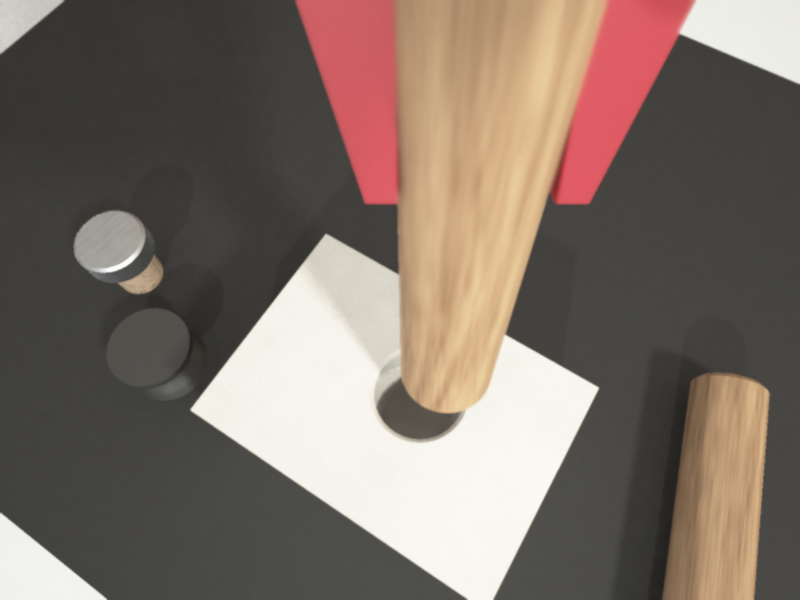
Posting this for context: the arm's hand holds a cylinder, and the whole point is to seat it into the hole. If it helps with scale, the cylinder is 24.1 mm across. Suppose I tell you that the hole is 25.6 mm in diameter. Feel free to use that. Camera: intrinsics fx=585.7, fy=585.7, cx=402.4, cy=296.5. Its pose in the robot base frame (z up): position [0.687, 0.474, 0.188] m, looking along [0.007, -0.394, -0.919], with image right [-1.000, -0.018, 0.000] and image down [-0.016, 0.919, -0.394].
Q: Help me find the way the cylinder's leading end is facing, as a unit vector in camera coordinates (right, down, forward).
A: [0.00, 0.53, 0.85]
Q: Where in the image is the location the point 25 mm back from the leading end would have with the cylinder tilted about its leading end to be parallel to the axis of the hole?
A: [452, 342]
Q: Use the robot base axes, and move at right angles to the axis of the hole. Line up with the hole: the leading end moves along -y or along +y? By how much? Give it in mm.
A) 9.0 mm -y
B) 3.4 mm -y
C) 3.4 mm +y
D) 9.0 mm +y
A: C
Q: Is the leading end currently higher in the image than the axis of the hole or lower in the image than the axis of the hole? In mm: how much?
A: 3.3 mm higher
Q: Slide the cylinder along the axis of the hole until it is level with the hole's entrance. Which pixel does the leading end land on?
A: [443, 380]
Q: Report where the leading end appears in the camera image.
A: [445, 372]
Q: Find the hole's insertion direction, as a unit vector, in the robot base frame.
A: [0.00, 0.00, -1.00]
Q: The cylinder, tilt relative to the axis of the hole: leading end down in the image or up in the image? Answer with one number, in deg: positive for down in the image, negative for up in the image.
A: +8.5
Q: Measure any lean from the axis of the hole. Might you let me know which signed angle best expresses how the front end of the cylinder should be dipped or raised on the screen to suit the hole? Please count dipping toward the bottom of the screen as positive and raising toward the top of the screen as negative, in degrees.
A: -8.5°
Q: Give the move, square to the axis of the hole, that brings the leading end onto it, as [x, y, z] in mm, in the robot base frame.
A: [6.8, 3.4, 0.0]
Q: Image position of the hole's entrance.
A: [419, 392]
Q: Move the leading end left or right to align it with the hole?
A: left
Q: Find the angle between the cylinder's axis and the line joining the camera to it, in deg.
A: 24.6
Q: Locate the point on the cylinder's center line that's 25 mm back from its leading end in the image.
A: [451, 327]
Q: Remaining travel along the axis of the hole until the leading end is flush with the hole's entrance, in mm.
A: Hard to tell when looking along the axis: probably 4 to 22 mm. A look from the side would help.
